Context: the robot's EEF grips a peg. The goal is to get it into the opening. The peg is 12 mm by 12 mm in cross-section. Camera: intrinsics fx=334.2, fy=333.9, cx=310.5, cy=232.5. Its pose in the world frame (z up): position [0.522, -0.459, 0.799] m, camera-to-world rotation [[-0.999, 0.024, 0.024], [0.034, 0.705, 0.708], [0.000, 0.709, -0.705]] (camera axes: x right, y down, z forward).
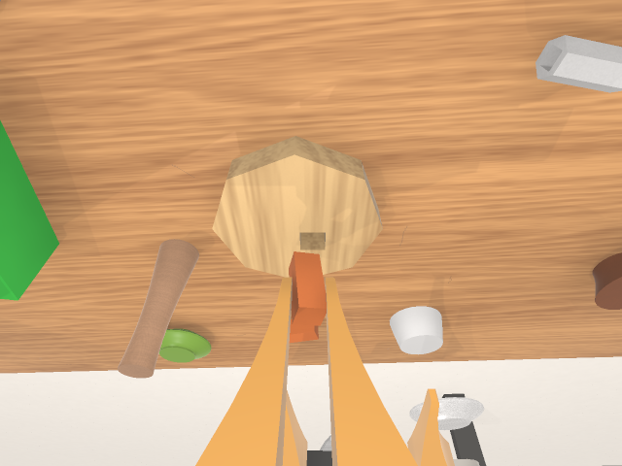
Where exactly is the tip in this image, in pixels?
(303, 261)
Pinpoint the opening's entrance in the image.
(312, 241)
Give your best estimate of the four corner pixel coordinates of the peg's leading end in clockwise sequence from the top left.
(293, 251), (319, 254), (312, 271), (288, 269)
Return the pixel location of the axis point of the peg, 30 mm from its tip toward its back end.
(310, 316)
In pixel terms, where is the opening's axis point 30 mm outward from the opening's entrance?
(312, 292)
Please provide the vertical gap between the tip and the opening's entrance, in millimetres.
12.7 mm
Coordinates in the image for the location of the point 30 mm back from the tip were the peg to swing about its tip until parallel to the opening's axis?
(302, 319)
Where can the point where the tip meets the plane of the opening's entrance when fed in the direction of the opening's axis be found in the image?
(304, 241)
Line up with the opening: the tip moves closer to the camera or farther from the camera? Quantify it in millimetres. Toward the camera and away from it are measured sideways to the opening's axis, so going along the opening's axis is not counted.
closer, 0.3 mm
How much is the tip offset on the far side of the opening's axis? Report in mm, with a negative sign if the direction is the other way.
0.3
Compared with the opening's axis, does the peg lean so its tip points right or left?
left
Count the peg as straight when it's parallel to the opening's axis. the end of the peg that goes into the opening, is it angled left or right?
left
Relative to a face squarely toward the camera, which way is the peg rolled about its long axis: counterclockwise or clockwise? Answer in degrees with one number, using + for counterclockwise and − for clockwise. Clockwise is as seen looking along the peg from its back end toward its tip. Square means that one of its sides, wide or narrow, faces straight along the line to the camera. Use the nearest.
-18
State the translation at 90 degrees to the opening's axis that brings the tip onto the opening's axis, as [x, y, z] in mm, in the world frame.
[-4.3, -0.1, 0.0]
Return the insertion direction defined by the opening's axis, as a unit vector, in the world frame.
[0.00, 0.00, -1.00]
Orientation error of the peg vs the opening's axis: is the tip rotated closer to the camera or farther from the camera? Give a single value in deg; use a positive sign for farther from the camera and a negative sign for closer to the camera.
3
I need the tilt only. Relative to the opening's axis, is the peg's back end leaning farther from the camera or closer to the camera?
closer
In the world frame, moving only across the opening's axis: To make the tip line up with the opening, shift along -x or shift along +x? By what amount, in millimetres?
-x, 4.3 mm
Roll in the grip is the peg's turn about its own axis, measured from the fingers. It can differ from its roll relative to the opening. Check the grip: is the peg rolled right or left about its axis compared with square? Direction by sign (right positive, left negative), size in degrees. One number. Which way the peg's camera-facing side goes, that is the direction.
15
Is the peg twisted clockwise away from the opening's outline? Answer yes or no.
Yes
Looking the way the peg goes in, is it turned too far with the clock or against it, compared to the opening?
With it
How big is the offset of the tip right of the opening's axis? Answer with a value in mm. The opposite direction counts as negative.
-4.3
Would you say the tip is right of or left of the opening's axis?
left
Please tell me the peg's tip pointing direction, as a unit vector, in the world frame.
[0.10, 0.05, -0.99]
